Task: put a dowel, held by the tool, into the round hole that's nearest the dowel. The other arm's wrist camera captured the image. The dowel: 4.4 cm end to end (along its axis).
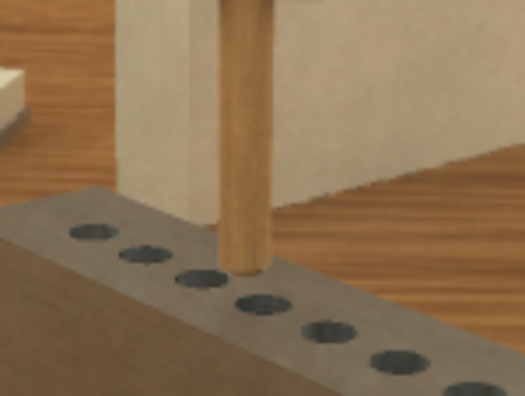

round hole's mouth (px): x=263, y=304
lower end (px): x=244, y=272
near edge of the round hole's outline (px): x=263, y=315
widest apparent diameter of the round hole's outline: 58 px
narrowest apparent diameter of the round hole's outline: 21 px
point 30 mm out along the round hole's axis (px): x=268, y=66
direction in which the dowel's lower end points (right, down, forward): [-0.03, 0.96, 0.28]
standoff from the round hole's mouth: 3.8 mm
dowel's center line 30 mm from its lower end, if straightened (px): x=248, y=32
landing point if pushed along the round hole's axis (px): x=243, y=301
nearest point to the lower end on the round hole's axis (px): x=263, y=275
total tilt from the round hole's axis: 2 degrees
